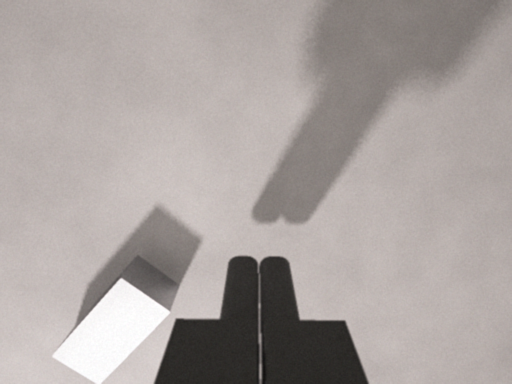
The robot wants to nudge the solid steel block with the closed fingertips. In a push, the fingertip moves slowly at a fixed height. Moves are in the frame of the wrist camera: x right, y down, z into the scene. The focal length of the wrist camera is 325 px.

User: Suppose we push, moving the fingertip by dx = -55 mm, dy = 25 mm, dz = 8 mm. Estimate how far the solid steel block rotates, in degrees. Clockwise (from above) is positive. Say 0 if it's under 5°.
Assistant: 0

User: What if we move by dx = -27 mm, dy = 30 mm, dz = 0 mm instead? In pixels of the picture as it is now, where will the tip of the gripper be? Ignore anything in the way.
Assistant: (192, 338)

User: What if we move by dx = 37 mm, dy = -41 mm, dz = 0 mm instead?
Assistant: (349, 167)

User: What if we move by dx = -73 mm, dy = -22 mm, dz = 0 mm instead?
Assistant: (81, 212)
